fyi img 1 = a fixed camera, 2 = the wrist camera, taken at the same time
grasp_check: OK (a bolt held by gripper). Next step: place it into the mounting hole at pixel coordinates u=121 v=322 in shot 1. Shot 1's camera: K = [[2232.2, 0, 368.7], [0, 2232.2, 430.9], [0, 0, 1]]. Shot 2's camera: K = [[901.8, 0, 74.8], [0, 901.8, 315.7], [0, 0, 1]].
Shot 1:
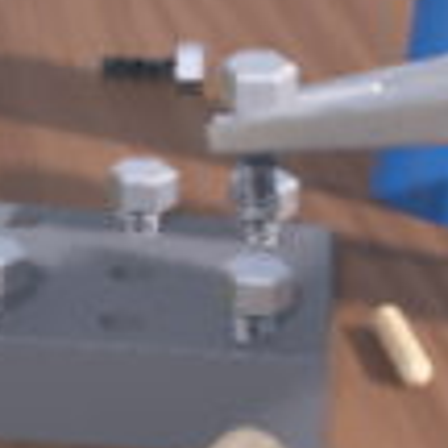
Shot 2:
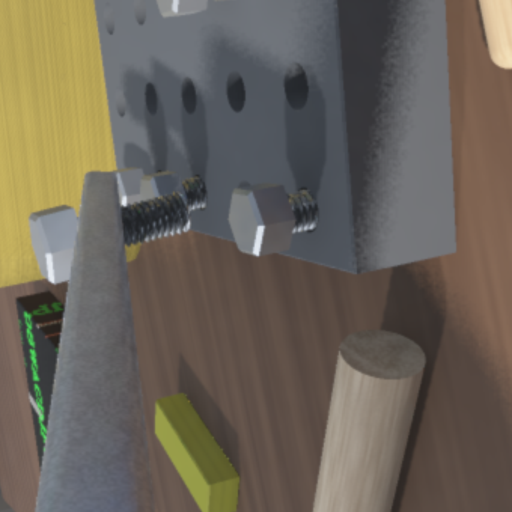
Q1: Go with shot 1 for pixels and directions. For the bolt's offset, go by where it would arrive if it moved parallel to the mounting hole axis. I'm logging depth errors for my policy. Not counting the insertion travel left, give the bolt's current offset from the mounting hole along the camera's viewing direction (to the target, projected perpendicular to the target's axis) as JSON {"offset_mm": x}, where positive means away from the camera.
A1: {"offset_mm": 3.2}

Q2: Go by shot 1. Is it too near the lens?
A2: No

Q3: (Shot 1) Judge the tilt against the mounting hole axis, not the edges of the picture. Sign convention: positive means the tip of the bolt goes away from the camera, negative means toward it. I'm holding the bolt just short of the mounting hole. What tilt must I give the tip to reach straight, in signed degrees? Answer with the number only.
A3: -4.0

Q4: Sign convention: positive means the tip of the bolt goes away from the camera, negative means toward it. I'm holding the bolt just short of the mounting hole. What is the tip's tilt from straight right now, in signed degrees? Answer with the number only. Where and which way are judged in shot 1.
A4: 4.0

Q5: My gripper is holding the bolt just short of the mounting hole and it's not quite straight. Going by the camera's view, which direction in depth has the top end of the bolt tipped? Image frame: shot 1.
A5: Toward the camera

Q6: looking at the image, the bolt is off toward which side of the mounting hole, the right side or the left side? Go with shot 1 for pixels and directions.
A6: the right side

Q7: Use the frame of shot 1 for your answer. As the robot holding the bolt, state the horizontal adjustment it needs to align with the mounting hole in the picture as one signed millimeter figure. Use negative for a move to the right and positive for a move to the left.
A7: +24.6 mm

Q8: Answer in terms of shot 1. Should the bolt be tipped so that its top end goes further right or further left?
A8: right

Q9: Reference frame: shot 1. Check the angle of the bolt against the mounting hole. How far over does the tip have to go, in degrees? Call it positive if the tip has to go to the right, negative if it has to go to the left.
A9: -2.5°

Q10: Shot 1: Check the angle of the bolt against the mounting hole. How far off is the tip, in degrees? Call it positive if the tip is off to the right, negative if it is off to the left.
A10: +2.5°
